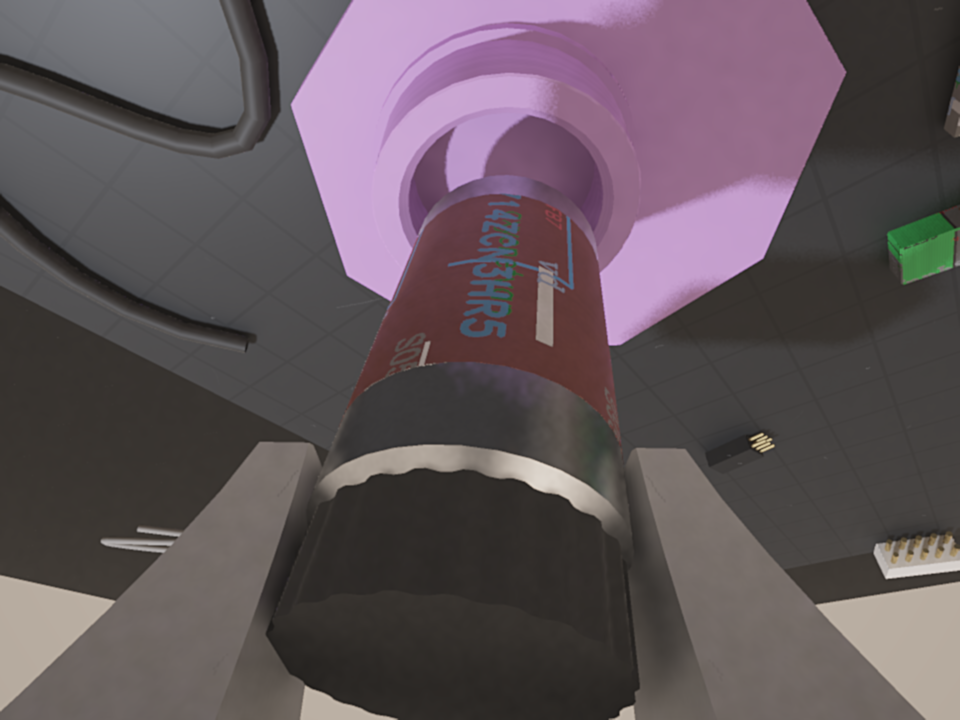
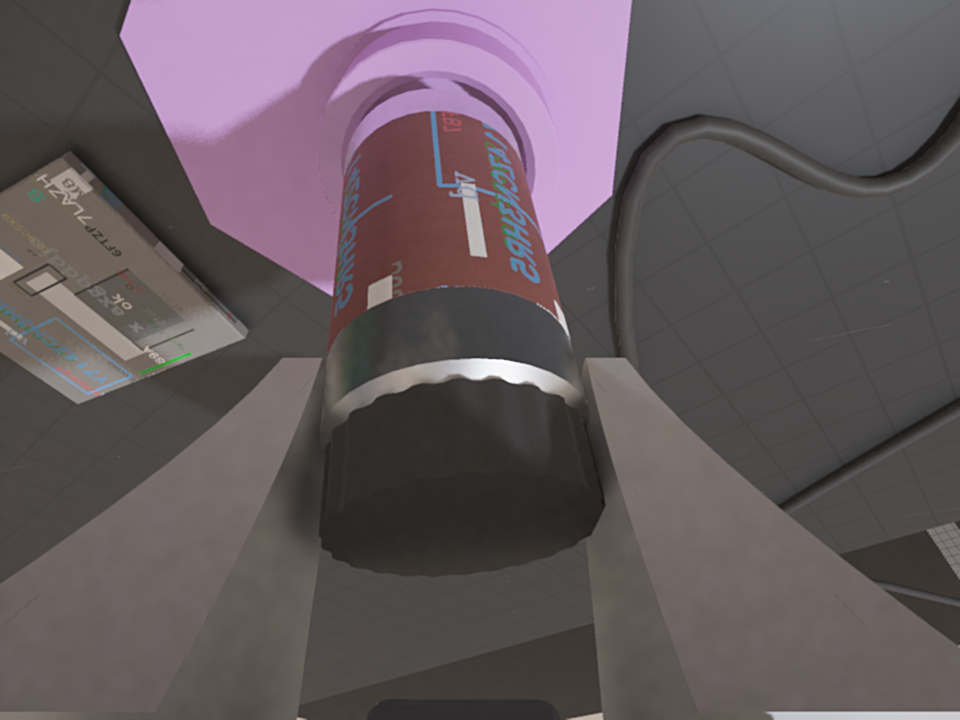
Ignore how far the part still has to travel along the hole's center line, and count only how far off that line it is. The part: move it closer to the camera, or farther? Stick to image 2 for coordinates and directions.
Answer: Farther
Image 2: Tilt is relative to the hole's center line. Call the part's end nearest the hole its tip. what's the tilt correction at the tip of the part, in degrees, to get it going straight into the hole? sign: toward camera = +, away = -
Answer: -7.5°
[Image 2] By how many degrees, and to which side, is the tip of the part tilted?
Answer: 7.4° to the left
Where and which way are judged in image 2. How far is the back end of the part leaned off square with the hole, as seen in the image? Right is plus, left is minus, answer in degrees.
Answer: 7.4°
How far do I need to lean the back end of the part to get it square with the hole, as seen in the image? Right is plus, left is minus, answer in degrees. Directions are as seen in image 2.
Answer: -7.4°
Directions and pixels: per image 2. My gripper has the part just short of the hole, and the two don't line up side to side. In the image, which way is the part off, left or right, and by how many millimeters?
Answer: Left, 1.2 mm
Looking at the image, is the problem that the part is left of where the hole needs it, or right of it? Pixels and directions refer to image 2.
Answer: It's left of it.
